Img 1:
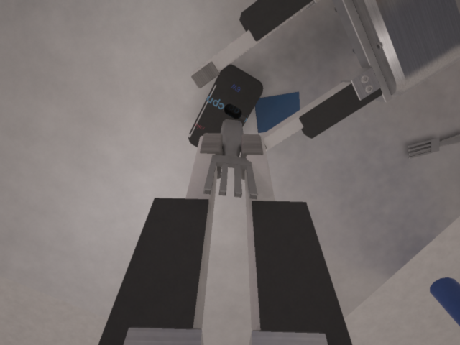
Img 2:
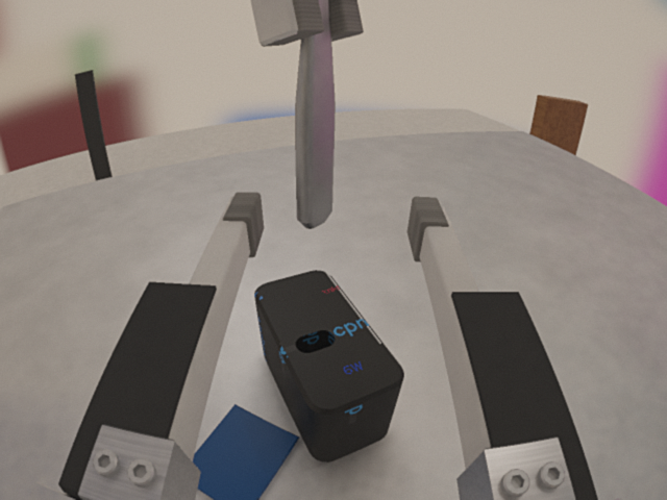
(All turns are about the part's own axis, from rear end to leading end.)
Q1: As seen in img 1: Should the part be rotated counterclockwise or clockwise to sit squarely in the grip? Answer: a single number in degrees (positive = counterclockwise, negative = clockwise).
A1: +5
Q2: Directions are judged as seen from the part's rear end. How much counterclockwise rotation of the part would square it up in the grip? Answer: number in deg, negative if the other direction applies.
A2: +5
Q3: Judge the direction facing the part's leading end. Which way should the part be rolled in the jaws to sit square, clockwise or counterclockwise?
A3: clockwise
